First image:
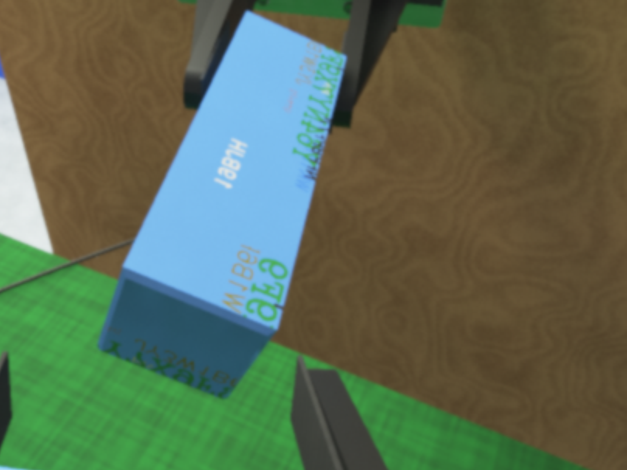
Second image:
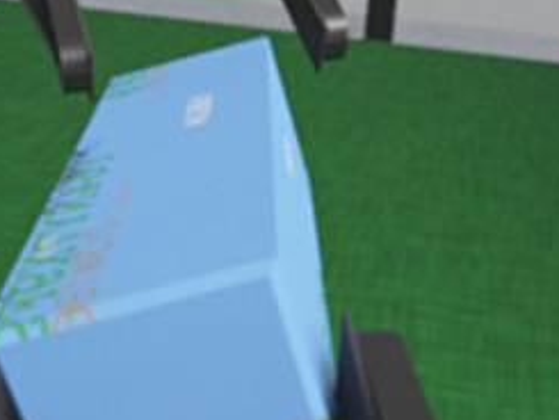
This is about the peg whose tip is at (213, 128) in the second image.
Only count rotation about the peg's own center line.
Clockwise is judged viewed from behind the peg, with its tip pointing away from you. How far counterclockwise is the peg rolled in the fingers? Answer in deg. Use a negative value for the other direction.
+18.9
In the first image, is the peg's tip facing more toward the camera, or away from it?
Toward
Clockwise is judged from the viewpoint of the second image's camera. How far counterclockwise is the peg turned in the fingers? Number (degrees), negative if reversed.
+18.9
